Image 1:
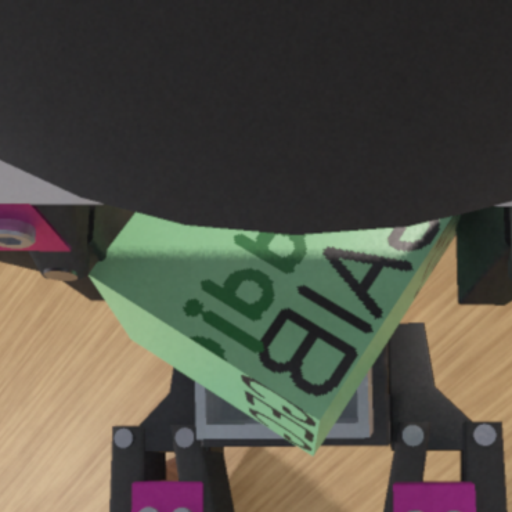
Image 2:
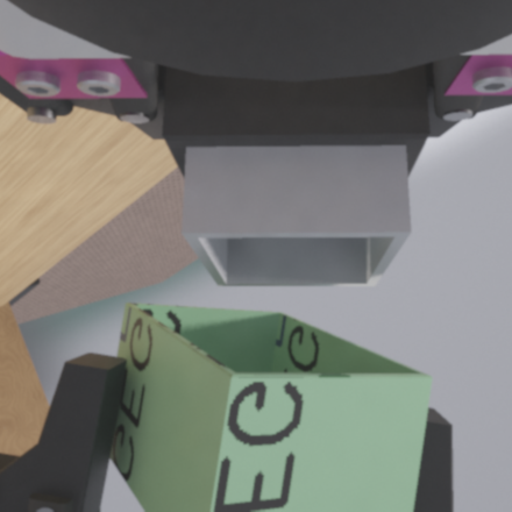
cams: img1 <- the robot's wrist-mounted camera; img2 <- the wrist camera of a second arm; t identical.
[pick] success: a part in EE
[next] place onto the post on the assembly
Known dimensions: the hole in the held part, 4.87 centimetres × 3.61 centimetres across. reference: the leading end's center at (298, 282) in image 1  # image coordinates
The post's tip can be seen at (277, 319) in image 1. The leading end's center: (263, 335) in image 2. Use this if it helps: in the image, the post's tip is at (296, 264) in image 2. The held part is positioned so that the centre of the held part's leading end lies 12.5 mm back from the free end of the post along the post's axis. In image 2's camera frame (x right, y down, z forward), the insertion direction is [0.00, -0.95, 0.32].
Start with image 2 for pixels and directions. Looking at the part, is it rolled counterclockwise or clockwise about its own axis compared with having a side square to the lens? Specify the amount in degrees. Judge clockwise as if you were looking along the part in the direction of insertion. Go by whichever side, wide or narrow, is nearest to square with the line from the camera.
31 degrees clockwise
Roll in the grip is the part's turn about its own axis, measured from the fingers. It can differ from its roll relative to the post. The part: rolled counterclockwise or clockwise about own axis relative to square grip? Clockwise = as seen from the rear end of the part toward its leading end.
clockwise
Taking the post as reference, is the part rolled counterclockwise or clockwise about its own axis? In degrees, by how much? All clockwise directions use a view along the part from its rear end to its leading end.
33 degrees clockwise
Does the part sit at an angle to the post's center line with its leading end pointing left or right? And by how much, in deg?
9 degrees right
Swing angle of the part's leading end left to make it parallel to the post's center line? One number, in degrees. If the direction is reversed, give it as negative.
9
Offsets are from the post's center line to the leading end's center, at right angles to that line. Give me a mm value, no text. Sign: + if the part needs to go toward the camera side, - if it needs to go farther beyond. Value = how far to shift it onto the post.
6.0
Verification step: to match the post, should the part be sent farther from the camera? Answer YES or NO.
NO
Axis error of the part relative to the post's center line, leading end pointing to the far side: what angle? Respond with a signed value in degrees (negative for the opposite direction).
-16
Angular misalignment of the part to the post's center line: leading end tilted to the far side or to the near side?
near side
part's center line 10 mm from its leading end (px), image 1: (299, 259)
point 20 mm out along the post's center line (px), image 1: (257, 312)
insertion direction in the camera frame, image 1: [0.20, 0.00, 0.98]
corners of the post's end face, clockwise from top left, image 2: (181, 233), (411, 232), (375, 285), (218, 286)
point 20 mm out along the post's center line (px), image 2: (297, 375)
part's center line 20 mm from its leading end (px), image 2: (247, 440)
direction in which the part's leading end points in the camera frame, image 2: [0.15, -0.99, 0.04]
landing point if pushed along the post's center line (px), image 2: (264, 270)
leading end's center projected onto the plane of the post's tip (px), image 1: (308, 288)
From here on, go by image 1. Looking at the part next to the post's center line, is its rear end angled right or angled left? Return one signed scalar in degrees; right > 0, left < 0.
9
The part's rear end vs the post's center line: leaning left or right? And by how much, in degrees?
9 degrees right
